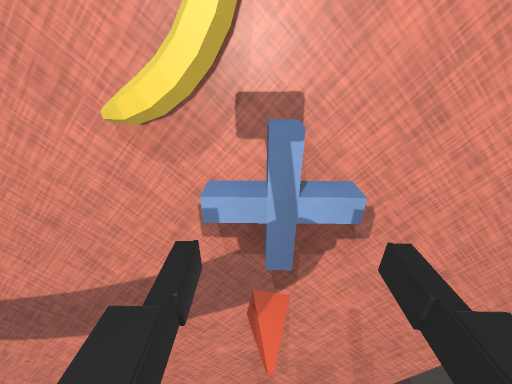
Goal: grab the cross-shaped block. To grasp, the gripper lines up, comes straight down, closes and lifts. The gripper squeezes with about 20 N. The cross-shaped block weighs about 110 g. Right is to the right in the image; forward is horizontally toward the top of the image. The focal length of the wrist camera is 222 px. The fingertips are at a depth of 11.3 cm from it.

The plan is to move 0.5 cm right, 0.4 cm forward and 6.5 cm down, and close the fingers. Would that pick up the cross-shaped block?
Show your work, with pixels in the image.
Open fingertips: (226, 190) and (347, 191)
Their height above the table: 0.8 cm
Way in: a finger hits the cross-shaped block at (358, 197).
Answer: No

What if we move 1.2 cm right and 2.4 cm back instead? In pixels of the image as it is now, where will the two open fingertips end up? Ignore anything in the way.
(226, 286) and (392, 289)

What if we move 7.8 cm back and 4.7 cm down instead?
(223, 284) and (331, 285)

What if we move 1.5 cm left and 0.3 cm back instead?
(172, 258) and (351, 260)

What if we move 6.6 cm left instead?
(72, 252) and (250, 255)

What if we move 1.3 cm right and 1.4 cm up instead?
(222, 275) and (425, 278)

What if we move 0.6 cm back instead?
(201, 262) and (379, 265)
